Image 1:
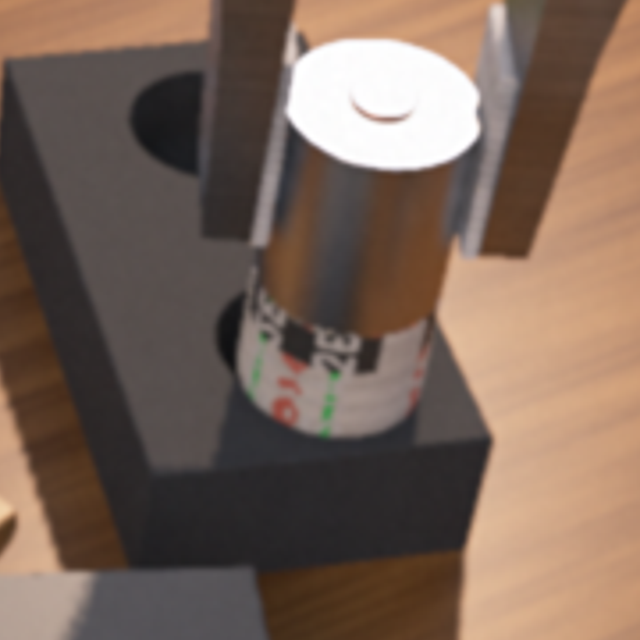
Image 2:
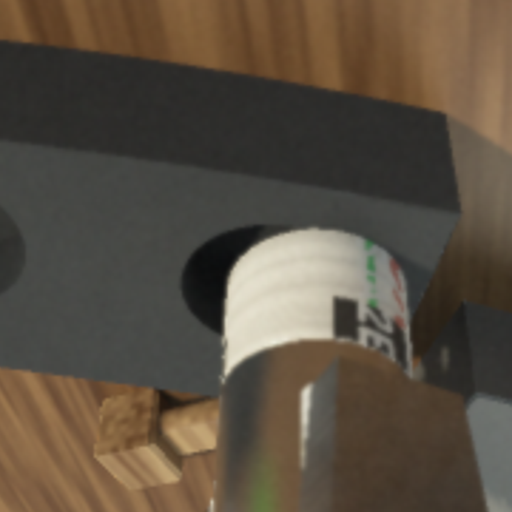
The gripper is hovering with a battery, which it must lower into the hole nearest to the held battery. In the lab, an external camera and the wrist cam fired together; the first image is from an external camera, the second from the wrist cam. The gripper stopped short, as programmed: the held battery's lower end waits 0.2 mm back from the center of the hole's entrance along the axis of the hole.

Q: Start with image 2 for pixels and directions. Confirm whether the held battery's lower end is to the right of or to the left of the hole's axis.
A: Right
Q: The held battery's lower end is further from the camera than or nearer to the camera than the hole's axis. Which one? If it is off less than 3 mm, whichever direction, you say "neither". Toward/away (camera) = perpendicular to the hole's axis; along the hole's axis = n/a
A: neither
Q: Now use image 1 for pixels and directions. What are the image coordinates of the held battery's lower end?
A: x=329, y=372
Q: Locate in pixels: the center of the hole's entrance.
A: x=306, y=342
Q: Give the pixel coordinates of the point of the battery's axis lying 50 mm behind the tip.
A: x=383, y=101
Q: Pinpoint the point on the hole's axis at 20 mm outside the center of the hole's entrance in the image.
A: x=326, y=239
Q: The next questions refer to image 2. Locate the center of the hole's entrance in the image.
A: x=270, y=289
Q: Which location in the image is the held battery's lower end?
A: x=316, y=291
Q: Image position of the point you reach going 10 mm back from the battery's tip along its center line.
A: x=316, y=344
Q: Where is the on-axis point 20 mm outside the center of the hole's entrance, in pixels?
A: x=266, y=400
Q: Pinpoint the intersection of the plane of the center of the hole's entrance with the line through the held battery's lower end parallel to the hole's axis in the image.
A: x=316, y=290
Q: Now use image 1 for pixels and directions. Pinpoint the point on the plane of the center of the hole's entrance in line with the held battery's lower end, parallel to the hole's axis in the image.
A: x=328, y=373
